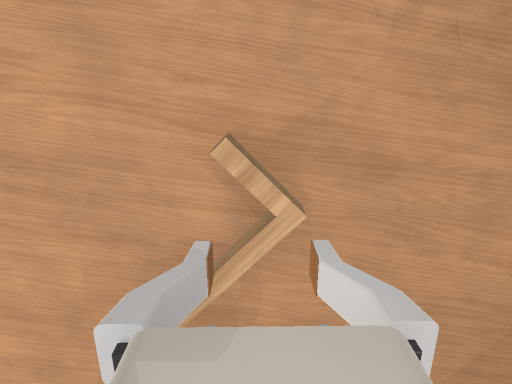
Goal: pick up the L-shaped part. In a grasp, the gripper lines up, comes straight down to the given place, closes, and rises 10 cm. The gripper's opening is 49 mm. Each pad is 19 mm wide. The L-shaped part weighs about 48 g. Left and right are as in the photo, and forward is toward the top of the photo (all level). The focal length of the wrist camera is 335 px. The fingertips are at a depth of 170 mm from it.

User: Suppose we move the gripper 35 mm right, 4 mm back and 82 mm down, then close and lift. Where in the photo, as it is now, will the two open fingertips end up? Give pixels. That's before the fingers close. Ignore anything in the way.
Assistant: [272, 207] and [338, 206]

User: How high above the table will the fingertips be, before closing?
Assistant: 14 mm

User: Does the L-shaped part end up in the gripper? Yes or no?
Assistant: No

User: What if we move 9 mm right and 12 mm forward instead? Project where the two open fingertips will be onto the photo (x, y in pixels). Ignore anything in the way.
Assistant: [229, 236] and [328, 235]

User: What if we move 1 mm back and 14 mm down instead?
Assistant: [216, 247] and [305, 246]

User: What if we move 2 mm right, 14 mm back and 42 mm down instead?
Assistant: [224, 244] and [301, 244]

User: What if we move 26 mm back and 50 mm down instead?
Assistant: [223, 256] and [295, 255]

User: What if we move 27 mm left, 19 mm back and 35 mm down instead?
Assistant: [178, 257] and [256, 257]

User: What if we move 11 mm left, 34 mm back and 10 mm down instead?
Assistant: [198, 302] and [284, 301]

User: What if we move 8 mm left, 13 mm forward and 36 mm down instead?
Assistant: [205, 208] and [288, 207]

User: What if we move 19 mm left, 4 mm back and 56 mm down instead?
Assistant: [194, 221] and [268, 221]
